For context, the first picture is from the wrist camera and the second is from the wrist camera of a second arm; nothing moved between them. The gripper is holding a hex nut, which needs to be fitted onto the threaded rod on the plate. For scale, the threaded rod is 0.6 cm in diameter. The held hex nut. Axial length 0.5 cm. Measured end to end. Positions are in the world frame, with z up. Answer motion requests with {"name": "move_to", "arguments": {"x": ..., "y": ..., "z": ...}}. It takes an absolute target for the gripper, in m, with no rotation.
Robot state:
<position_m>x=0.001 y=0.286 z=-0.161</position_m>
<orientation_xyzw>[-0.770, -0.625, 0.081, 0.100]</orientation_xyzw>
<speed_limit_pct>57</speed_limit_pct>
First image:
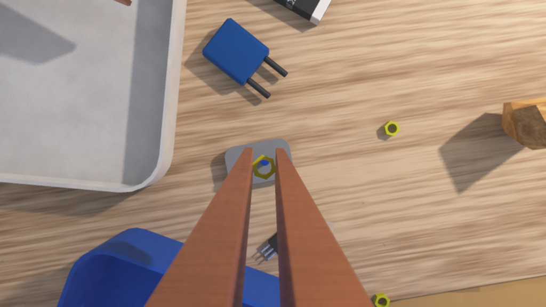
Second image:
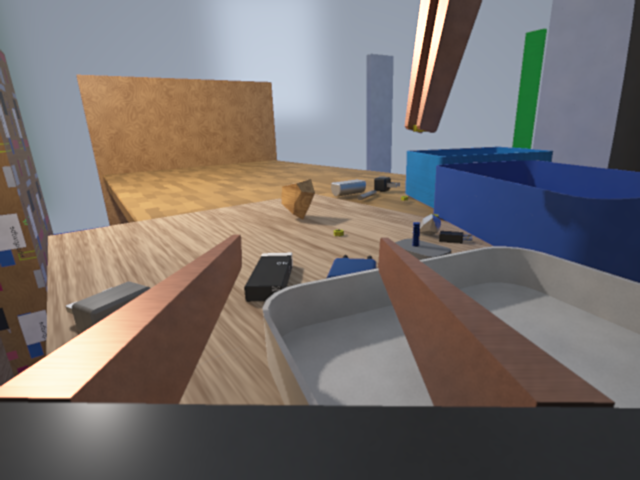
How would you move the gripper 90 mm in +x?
{"name": "move_to", "arguments": {"x": 0.091, "y": 0.286, "z": -0.161}}
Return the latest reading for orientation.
[-0.770, -0.625, 0.081, 0.100]
